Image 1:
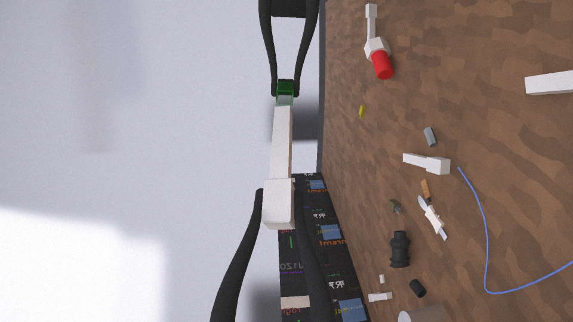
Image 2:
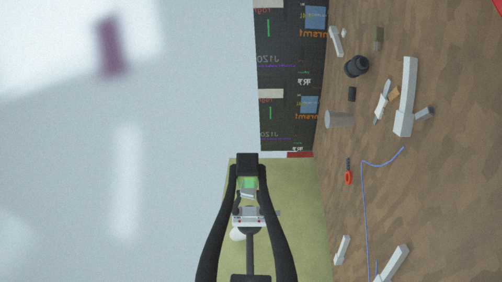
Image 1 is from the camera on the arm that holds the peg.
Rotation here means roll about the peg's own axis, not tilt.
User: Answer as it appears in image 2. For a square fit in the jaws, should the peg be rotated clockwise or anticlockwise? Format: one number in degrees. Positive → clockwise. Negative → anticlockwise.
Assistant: -12
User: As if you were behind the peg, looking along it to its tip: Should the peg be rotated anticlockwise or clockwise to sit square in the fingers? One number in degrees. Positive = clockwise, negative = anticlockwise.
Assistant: +12
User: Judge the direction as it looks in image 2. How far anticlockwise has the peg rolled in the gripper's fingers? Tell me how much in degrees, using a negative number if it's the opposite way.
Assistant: -12
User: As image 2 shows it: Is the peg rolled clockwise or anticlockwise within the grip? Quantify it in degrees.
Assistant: 12° clockwise
